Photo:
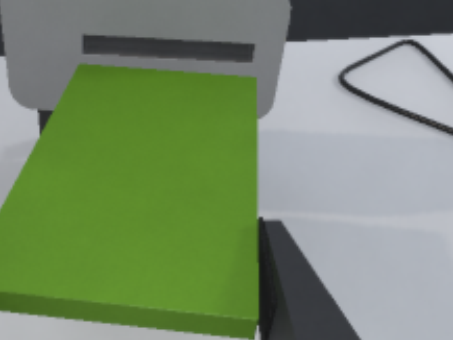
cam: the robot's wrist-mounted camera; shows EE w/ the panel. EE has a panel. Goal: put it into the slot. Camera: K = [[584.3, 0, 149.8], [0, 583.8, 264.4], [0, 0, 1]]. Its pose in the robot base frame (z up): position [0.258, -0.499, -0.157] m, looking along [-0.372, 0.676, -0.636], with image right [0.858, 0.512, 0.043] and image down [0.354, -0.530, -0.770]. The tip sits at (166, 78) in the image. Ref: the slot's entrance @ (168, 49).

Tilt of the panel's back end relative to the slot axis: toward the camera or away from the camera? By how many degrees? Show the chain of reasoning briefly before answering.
Tip at (166, 78)
50 mm back along its center line: (142, 171)
If it were straight, that would be at (164, 163)
The difference has a component of 8.3 px away from the camera
At about 3.81 px/mm, that's 8.3 / 3.81 = 2.2 mm
Its back end leans asin(2.2 / 50) = 3° that way, so its tip points toward the camera
Answer: Away, 3°

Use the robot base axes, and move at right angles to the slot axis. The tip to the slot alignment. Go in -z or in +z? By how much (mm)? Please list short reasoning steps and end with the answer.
Move right ≈ 0.2 mm, along [0.87, 0.48, 0.04]
Move away from the camera ≈ -4.6 mm, along [0.03, 0.02, -1.00]
z: 0.2 × 0.04 + -4.6 × -1.0 = 4.6 mm
Answer: +z, 4.6 mm

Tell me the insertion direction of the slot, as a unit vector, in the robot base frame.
[-0.48, 0.87, 0.00]

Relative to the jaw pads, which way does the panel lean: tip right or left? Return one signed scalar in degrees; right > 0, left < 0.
6

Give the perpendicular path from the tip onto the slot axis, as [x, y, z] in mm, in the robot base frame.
[0.0, 0.0, 4.6]

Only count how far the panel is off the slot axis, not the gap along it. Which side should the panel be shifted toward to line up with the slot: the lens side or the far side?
the lens side

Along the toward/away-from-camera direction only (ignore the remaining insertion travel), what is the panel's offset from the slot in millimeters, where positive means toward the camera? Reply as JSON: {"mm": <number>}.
{"mm": -4.6}
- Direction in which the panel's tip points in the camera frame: [0.13, -0.66, 0.74]
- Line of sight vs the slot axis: 19°
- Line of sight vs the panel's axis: 25°
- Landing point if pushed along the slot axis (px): (167, 64)
